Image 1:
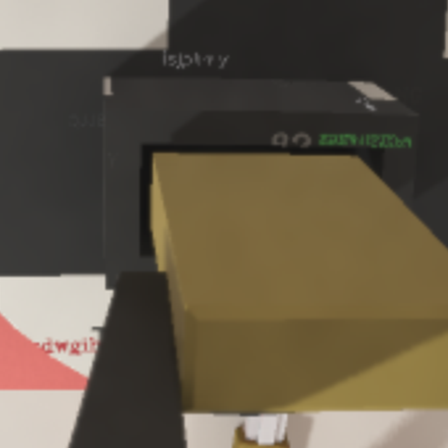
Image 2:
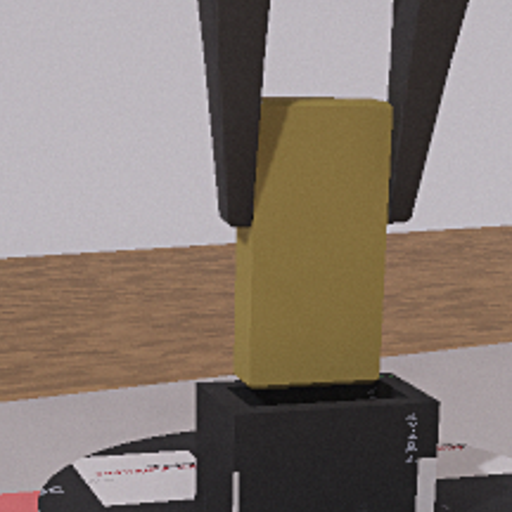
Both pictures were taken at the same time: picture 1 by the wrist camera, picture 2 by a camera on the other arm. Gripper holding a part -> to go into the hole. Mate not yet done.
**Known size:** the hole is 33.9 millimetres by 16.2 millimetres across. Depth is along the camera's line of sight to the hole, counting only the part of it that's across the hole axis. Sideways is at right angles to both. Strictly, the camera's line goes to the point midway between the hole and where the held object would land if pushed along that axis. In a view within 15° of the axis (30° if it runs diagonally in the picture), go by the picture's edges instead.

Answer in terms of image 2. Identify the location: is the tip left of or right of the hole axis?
Left

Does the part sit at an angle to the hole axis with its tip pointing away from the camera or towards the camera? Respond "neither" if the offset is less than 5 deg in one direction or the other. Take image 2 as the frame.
neither

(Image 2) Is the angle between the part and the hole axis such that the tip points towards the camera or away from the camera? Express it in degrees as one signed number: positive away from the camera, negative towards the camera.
0

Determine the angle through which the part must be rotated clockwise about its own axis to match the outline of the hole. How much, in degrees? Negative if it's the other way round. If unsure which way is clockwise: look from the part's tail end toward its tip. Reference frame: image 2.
0

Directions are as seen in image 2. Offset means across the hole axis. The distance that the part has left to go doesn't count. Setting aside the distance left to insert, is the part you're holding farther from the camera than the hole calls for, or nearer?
Farther

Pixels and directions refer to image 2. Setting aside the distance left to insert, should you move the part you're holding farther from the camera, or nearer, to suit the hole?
Nearer

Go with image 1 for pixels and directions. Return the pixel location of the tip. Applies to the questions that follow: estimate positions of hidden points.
(254, 189)

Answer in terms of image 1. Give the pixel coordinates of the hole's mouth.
(262, 202)

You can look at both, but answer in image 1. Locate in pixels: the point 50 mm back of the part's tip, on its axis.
(330, 335)

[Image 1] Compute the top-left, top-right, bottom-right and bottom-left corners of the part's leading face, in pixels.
(159, 158), (348, 161), (344, 219), (158, 217)

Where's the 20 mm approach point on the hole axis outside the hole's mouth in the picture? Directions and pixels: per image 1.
(286, 248)

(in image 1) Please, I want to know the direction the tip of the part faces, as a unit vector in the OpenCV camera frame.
[-0.01, -0.40, 0.92]

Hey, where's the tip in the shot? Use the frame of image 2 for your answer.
(306, 381)

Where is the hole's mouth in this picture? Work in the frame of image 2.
(317, 392)

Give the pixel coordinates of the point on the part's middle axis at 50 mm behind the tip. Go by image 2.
(314, 131)

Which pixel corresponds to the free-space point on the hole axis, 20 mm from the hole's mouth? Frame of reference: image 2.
(320, 295)

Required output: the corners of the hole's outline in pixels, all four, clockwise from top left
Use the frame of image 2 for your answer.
(225, 386), (378, 378), (409, 397), (250, 406)

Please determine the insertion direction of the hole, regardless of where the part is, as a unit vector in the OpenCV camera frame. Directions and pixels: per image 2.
[-0.04, 0.94, 0.32]

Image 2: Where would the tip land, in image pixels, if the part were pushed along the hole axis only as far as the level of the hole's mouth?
(306, 389)

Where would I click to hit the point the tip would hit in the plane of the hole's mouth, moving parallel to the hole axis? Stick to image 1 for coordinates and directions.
(252, 185)
